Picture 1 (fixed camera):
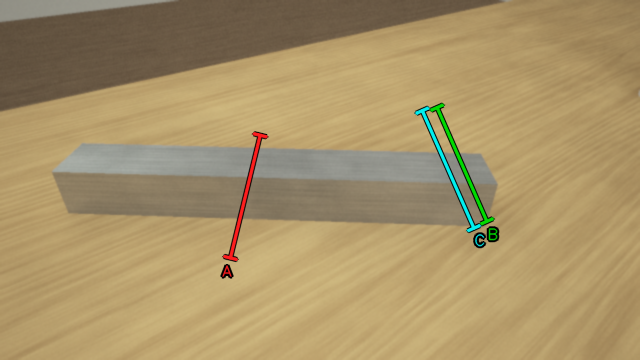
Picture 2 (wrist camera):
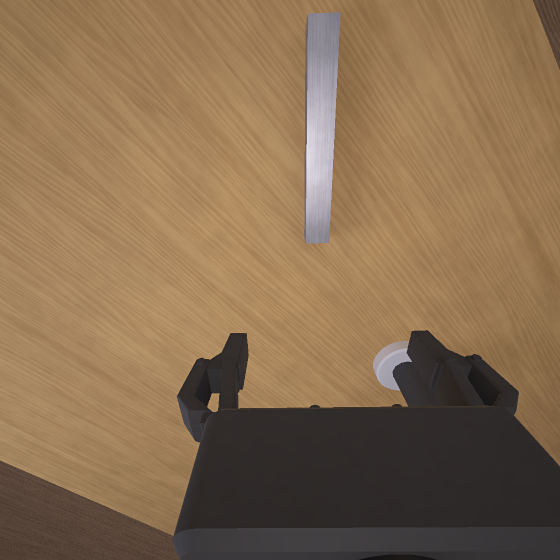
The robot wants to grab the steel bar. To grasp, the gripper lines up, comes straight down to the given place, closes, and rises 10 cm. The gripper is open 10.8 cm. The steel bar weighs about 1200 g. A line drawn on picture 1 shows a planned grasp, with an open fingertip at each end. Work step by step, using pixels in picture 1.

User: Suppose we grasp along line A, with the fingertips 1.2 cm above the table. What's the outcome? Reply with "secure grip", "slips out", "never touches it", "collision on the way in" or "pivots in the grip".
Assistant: Open fingertips: [260, 135] and [230, 257]
Way in: clear.
The fingers overlap it by 1.3 cm from their tips.
Width at the pads: 2.8 cm
Once gripped, the pads press on it head-on.
Weight: about 1200 g
Center of mass: [276, 183], 1.4 cm horizontally from the middle of where it's gripped
The pads can hold that.
Answer: secure grip
